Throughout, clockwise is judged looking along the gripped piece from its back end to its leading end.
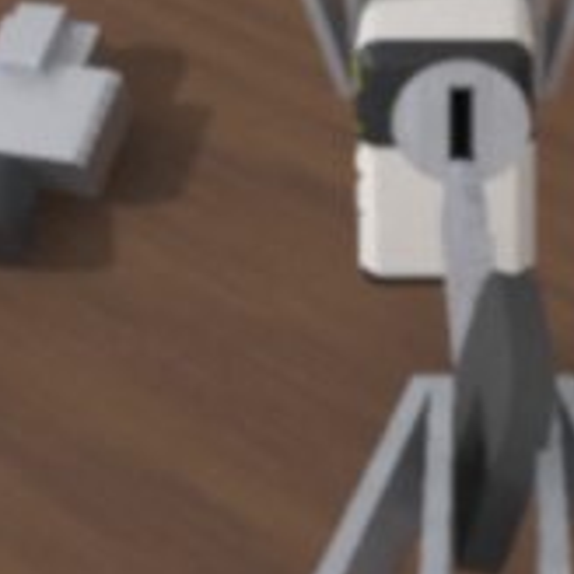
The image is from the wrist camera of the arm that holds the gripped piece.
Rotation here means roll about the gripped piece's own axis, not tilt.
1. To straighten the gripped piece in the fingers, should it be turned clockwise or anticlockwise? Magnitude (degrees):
Anticlockwise, 16°

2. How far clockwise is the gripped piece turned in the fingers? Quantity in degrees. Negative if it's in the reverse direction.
+16

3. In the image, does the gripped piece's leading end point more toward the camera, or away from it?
Away
